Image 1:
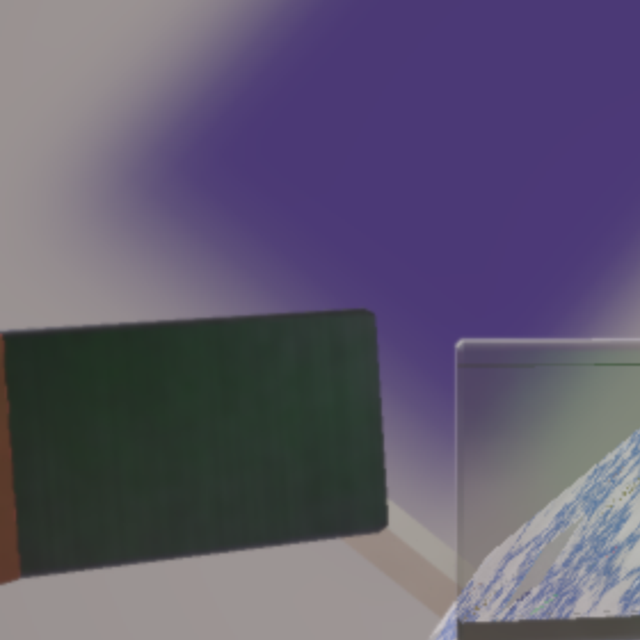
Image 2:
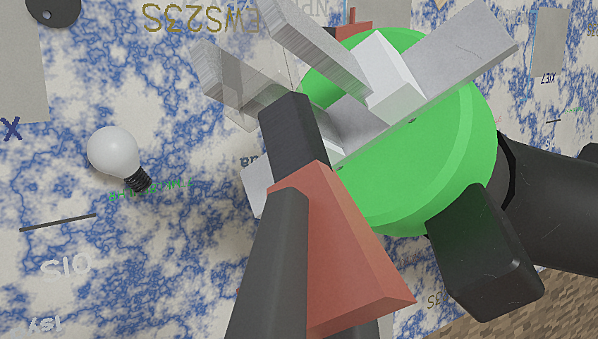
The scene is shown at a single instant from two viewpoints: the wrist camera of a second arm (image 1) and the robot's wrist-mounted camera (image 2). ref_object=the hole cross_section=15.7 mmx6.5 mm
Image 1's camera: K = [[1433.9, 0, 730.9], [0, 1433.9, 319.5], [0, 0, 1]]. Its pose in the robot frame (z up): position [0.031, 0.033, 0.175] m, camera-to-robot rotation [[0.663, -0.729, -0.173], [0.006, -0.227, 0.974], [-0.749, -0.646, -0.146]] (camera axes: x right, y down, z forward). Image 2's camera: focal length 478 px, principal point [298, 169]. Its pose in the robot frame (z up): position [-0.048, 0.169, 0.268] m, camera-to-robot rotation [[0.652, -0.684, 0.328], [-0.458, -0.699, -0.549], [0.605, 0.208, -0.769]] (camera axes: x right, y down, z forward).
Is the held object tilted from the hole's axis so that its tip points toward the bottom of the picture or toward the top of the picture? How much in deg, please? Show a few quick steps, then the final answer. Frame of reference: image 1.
Tip at [375, 417]
10 mm back along its center line: [206, 433]
If it were straight, that would be at [207, 419]
The difference has a component of 14.4 px toward the bottom of the picture
At about 16.54 px/mm, that's 14.4 / 16.54 = 0.9 mm
Its back end leans asin(0.9 / 10) = 5° that way, so its tip points toward the top of the picture
So: 5° up
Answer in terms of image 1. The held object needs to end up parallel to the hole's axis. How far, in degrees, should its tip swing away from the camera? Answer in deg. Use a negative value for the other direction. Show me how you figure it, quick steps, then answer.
If it were straight, the held object would be seen about 93° from end-on
It's seen about 79° from end-on
Its back end leans 93 - 79 = 14° nearer to the camera, so its tip points further from the camera
So: -14
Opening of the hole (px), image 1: [456, 487]
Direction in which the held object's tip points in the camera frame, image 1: [0.90, -0.07, 0.42]
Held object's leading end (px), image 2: [279, 105]
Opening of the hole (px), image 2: [263, 103]
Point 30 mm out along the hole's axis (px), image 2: [278, 195]
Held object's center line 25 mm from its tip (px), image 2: [305, 197]
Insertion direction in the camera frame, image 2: [-0.15, -0.72, 0.68]
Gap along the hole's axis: 5.0 mm
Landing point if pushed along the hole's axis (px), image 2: [276, 92]
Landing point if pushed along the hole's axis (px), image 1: [456, 416]
